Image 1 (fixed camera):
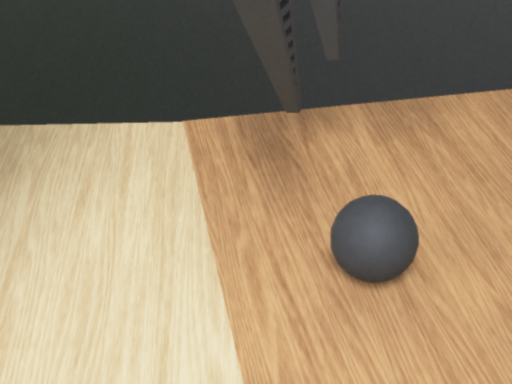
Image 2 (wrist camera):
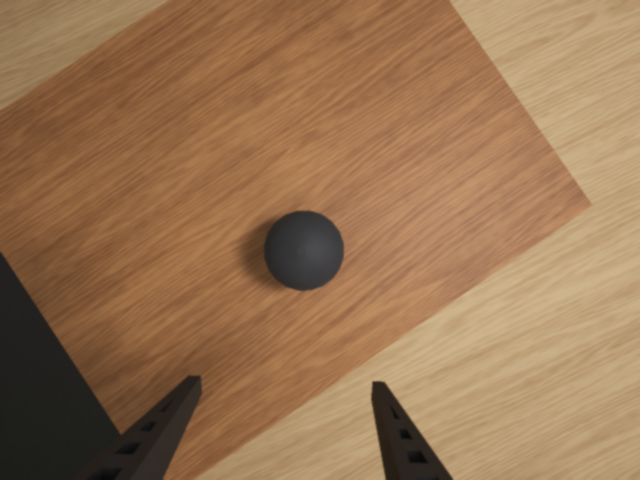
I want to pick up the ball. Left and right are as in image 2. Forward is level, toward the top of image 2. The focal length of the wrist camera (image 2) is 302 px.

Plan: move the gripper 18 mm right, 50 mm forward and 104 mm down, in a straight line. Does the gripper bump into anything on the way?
Yes.

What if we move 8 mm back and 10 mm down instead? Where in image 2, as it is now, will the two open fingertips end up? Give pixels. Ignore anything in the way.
(211, 394) and (367, 398)

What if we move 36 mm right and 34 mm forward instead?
(301, 289) and (469, 295)

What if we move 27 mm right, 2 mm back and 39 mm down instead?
(286, 352) and (411, 356)

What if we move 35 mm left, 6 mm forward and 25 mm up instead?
(44, 402) and (263, 409)
